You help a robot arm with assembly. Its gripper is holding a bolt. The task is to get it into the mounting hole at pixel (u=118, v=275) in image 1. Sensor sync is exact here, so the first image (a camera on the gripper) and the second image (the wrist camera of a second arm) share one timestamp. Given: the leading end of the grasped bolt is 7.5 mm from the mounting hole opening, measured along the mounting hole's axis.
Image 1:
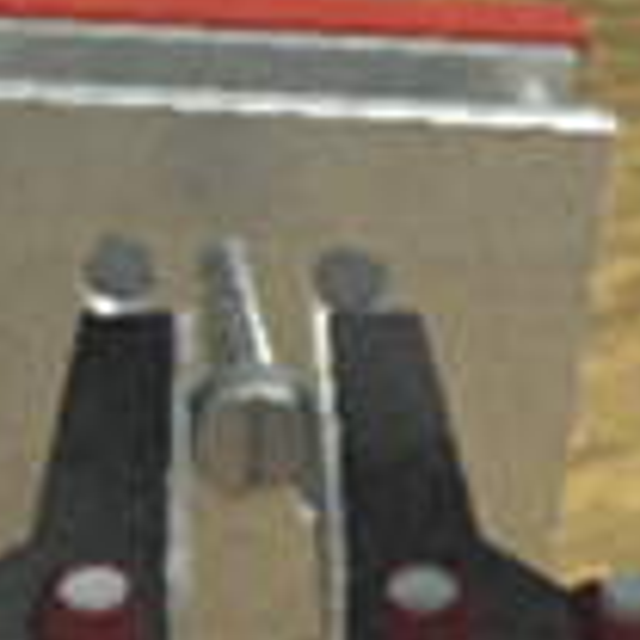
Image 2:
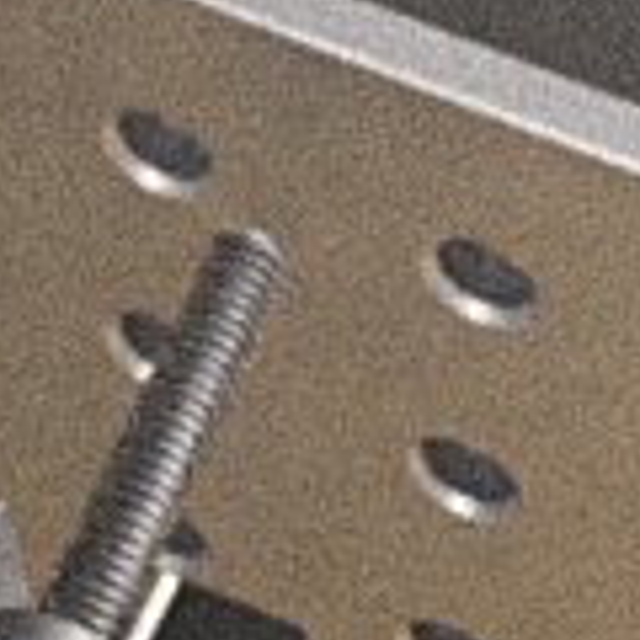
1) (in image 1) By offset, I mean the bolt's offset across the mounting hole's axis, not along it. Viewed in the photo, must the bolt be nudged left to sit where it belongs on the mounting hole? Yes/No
Yes

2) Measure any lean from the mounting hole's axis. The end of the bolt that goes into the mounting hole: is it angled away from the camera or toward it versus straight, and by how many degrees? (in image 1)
Toward the camera, 2°

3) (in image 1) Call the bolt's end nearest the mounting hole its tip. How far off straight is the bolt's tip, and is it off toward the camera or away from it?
2°, toward the camera

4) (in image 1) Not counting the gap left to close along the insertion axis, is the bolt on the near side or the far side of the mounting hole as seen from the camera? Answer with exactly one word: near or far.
near

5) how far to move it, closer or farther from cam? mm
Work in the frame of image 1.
farther, 4.2 mm

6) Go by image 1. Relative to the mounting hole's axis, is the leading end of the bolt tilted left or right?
Left
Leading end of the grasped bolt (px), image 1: [223, 266]
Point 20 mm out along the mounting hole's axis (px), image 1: [114, 353]
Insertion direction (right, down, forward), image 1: [-0.02, -0.44, 0.90]
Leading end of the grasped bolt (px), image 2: [253, 252]
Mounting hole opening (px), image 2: [159, 154]
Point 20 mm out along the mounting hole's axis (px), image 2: [30, 376]
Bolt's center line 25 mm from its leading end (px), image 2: [108, 563]
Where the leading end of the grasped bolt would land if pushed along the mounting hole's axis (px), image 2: [298, 169]
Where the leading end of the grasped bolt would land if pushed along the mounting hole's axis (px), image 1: [221, 239]
